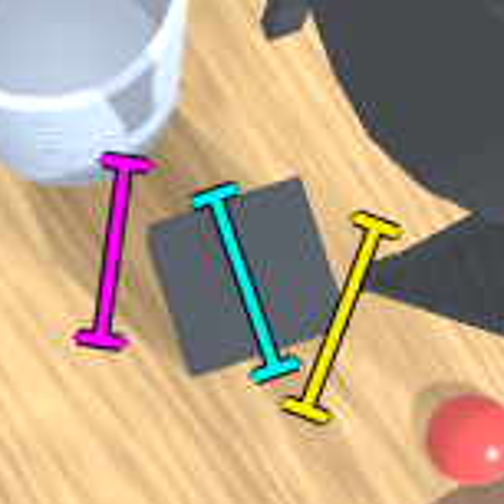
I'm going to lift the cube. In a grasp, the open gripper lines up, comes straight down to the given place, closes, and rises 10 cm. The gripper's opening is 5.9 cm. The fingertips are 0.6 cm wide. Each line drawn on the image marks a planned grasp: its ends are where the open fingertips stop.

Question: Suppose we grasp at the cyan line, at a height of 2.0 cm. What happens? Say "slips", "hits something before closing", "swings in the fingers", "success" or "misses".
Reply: success
